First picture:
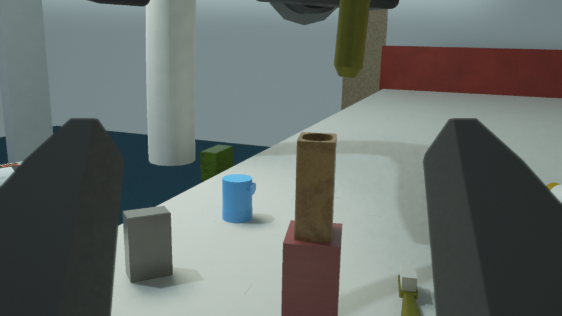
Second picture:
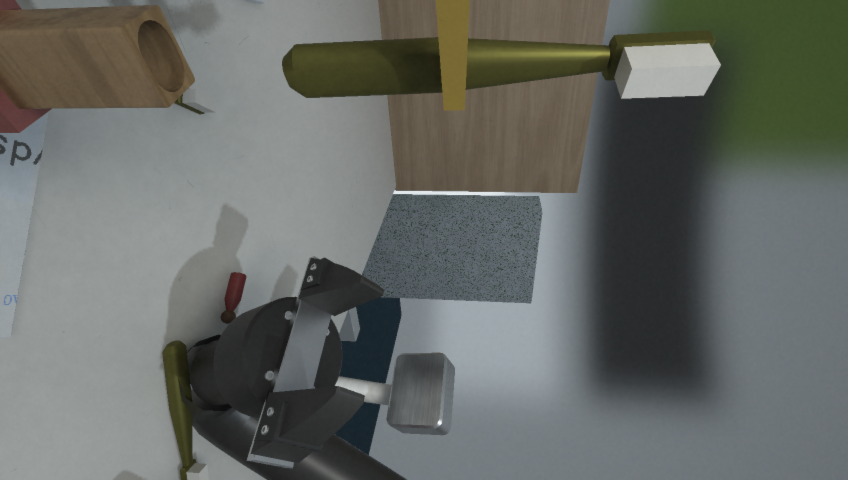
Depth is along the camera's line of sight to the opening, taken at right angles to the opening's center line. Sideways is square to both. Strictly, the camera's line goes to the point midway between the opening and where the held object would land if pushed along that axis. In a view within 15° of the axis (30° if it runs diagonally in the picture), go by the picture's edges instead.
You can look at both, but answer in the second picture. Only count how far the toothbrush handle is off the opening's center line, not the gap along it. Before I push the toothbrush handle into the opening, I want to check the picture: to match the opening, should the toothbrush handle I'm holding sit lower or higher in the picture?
higher
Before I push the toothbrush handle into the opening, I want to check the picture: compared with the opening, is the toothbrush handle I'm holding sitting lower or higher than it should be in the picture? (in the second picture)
lower
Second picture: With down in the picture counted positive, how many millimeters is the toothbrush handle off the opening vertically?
4.4 mm
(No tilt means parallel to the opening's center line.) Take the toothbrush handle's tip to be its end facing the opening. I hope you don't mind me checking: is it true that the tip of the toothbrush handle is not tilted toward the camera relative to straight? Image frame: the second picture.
No
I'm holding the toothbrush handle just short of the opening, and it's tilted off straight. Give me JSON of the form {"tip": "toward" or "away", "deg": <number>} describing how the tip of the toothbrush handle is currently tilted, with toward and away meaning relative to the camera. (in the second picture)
{"tip": "toward", "deg": 3}
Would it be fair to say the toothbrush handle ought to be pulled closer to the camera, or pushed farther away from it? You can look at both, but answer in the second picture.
pulled
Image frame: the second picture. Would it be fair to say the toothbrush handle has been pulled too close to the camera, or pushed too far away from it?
pushed
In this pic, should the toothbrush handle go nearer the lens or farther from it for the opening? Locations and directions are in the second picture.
Nearer
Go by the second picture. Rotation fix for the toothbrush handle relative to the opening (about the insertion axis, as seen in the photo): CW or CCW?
CW
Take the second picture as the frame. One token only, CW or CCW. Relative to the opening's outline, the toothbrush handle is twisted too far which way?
CCW
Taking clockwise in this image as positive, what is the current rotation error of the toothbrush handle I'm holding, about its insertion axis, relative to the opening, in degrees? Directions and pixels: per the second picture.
-10°
